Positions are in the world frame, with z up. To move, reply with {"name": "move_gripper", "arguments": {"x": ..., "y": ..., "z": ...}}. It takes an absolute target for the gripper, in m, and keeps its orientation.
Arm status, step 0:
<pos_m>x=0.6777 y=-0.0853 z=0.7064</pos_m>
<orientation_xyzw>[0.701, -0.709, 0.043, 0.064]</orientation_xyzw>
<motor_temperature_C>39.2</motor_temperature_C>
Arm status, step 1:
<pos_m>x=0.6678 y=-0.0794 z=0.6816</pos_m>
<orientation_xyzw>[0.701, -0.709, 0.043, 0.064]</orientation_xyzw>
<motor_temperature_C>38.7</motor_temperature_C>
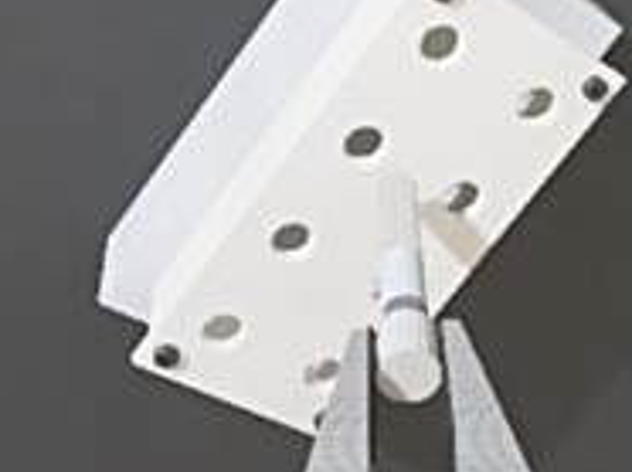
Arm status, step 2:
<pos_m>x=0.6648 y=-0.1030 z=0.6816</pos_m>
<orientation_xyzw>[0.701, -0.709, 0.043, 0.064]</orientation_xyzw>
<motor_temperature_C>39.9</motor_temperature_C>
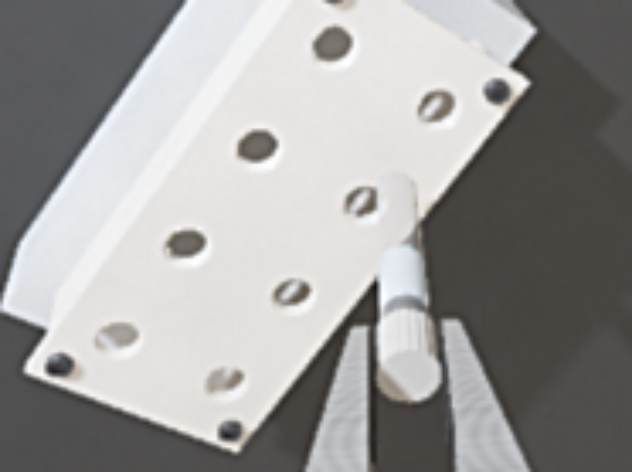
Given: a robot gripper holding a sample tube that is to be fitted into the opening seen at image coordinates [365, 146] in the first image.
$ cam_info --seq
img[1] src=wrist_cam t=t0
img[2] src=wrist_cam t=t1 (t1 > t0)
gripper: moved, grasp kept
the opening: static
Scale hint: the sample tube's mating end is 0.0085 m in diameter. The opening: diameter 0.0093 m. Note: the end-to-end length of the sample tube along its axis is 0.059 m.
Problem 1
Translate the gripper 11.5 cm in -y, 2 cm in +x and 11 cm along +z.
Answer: {"name": "move_gripper", "arguments": {"x": 0.6848, "y": -0.2180, "z": 0.7916}}
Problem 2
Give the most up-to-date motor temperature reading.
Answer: 39.9 C
